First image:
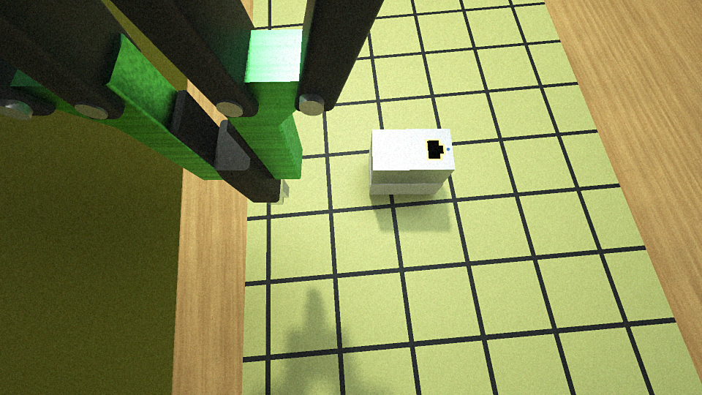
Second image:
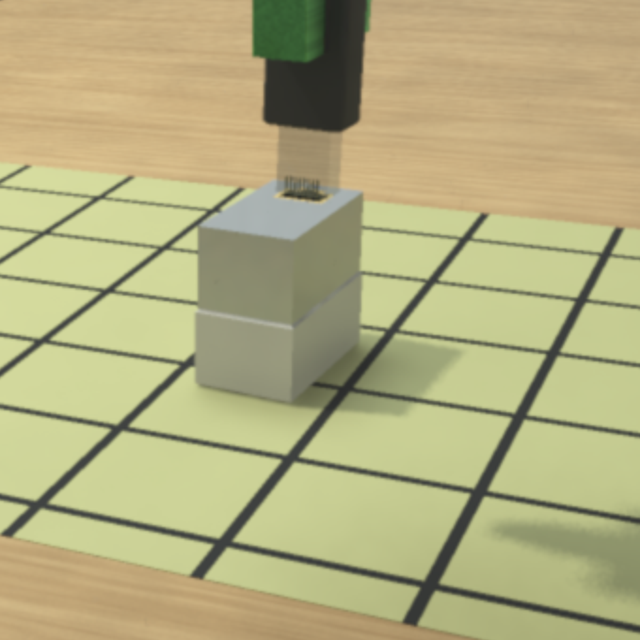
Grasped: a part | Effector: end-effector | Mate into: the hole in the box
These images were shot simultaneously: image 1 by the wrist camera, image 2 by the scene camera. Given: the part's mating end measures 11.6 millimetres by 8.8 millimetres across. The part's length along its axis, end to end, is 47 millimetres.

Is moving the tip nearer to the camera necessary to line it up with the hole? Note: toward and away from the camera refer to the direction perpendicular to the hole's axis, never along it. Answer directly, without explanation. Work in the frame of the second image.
No

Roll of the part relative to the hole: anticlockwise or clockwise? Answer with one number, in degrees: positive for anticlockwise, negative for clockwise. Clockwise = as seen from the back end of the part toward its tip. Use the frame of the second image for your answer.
0.0

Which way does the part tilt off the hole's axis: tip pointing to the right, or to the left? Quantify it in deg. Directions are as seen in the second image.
Left, 1.1 deg
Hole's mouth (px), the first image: [433, 149]
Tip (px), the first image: [277, 192]
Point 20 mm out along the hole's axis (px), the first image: [444, 131]
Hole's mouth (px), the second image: [303, 196]
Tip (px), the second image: [307, 192]
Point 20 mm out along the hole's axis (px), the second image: [305, 123]
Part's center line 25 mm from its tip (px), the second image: [313, 75]
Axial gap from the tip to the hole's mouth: 27.5 mm
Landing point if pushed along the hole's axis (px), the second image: [304, 314]
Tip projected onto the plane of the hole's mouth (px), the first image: [291, 208]
